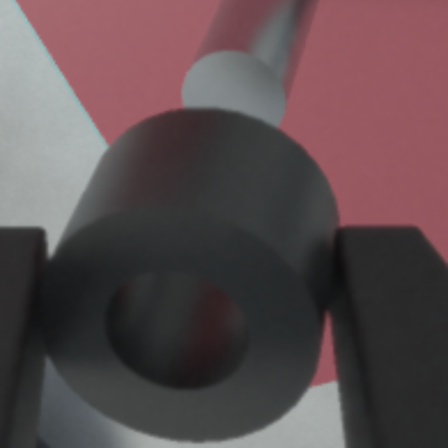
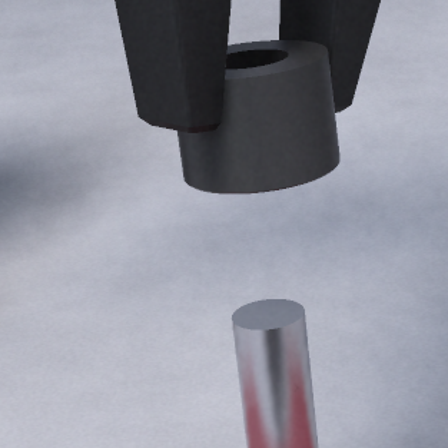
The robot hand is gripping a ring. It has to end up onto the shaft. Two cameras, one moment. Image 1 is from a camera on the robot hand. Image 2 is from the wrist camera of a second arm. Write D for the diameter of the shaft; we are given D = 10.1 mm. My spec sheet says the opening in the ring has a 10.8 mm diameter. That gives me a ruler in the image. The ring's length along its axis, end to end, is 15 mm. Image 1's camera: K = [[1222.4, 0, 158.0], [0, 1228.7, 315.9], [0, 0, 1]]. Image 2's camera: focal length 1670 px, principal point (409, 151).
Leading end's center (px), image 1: (212, 222)
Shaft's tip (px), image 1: (233, 99)
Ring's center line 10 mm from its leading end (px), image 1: (189, 290)
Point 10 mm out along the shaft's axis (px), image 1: (212, 153)
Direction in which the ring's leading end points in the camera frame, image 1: [0.21, -0.58, 0.79]
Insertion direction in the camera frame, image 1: [0.23, -0.62, 0.75]
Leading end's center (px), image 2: (262, 169)
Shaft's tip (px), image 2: (268, 314)
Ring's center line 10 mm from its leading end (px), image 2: (253, 98)
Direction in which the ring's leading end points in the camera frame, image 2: [0.10, 0.95, 0.28]
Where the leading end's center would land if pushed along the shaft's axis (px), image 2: (277, 308)
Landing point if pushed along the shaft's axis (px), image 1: (254, 100)
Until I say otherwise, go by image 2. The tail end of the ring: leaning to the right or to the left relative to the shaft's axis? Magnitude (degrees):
1° left
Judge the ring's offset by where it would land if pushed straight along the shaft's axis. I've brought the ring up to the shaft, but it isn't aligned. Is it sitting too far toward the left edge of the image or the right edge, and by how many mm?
The right edge, 1.3 mm
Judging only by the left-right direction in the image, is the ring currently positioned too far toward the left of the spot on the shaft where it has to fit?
No
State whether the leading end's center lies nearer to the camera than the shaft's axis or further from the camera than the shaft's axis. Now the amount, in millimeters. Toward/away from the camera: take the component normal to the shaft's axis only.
1.6 mm further
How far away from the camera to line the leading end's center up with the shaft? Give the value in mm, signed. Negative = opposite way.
-1.6
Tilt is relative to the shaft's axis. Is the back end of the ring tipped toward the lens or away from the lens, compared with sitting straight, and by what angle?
Away from the lens, 3°
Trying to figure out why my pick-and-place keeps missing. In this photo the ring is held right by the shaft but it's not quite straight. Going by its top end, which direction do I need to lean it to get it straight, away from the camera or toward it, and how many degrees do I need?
Toward the camera, 3°
